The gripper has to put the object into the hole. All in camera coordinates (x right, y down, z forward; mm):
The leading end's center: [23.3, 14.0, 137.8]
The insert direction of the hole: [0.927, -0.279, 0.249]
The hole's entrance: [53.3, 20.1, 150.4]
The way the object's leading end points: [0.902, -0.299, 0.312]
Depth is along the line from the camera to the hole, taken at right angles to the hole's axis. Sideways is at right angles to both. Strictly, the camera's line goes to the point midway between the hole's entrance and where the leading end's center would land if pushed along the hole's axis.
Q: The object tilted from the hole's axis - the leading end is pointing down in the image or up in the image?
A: up
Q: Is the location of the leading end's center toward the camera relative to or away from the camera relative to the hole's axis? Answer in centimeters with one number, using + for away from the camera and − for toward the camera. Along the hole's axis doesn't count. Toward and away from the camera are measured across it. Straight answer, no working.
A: -0.8
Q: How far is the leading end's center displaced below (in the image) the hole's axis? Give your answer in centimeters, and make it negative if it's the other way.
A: -1.3
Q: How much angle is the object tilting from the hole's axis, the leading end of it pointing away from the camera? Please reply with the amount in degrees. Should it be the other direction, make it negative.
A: 3
